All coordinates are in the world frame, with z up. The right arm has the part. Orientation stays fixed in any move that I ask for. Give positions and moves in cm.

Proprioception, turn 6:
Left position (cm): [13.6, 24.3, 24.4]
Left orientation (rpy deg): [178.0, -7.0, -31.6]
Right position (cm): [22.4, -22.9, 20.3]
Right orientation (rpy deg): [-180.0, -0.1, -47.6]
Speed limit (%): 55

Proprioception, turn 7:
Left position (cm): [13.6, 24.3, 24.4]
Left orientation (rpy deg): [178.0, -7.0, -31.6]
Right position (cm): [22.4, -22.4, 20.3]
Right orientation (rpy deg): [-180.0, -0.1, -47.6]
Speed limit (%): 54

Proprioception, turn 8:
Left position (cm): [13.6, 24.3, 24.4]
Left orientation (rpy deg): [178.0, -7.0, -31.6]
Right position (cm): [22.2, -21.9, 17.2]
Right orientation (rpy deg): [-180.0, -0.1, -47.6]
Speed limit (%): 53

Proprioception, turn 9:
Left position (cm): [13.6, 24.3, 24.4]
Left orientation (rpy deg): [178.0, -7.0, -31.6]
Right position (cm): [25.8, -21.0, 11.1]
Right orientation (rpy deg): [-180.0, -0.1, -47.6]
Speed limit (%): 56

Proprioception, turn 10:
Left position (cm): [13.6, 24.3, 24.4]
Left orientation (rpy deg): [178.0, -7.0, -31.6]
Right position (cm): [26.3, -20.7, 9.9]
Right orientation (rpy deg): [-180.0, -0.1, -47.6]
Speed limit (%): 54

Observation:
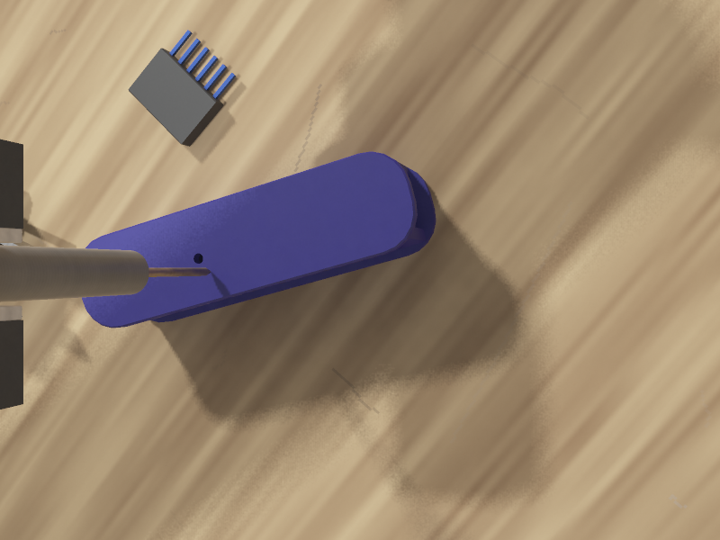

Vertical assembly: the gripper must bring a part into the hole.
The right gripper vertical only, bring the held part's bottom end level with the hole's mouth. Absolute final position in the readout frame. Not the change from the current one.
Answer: [26.3, -20.7, 9.9]

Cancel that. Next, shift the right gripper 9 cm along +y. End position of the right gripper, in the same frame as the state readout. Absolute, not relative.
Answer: [26.3, -11.7, 9.9]
